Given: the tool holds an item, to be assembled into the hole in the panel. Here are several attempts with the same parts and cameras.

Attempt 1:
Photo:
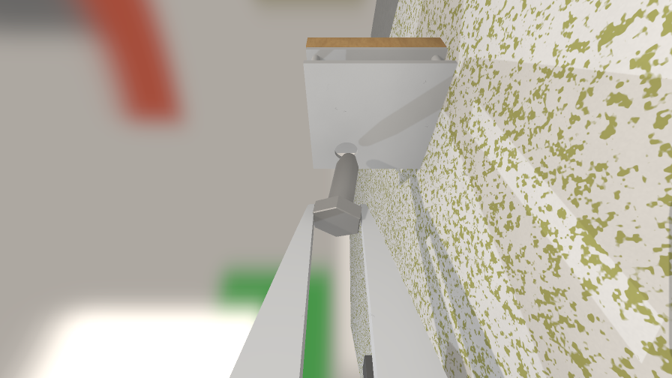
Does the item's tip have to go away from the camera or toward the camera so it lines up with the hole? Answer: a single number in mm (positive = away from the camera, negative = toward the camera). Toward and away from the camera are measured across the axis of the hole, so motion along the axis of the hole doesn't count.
+0.4
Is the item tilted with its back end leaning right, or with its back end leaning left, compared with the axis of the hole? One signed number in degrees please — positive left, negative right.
+9.4
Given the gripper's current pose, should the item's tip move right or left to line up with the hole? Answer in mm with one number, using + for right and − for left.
-1.7
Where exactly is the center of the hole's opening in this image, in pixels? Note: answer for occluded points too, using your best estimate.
[346, 151]
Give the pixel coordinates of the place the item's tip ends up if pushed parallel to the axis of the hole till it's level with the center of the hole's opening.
[348, 150]
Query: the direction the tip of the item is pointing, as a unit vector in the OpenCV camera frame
[0.16, -0.75, 0.65]

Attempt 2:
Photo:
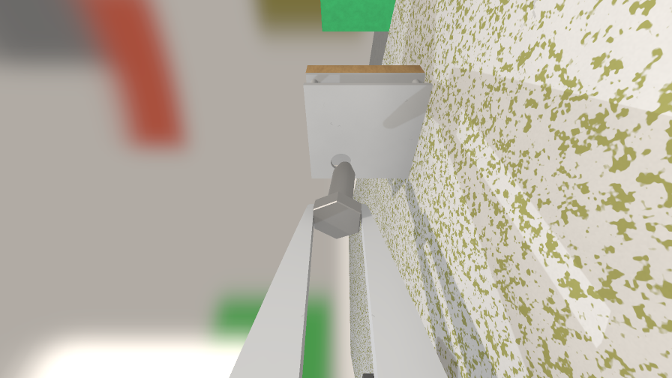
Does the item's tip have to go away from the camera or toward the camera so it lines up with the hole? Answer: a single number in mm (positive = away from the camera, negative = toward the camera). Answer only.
+10.5
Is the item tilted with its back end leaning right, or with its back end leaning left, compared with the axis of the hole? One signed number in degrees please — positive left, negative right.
+6.2
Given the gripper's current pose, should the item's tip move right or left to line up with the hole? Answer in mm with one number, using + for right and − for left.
-2.9
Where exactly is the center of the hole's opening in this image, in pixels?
[341, 162]
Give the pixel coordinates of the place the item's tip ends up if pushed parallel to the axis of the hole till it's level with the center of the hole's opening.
[344, 151]
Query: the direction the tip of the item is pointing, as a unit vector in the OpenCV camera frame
[0.11, -0.62, 0.78]

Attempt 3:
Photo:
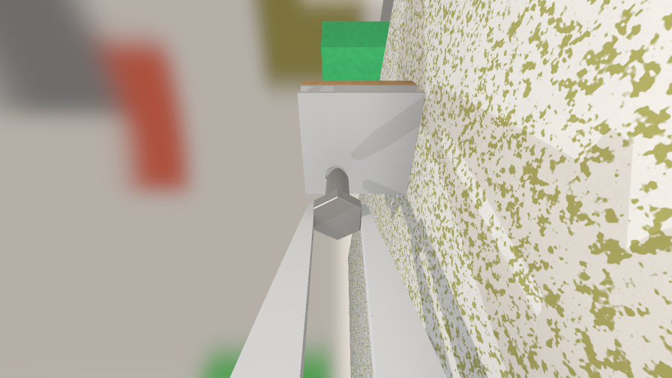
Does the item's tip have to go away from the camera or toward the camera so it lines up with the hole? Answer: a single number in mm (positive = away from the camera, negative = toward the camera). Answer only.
+6.6
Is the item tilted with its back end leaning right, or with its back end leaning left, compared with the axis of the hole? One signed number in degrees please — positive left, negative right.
+0.4
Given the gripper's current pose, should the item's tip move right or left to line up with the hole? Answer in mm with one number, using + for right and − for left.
-1.2
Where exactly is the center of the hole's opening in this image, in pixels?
[335, 175]
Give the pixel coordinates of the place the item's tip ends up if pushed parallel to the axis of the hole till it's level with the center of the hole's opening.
[337, 167]
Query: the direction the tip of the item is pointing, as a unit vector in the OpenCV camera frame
[0.01, -0.51, 0.86]
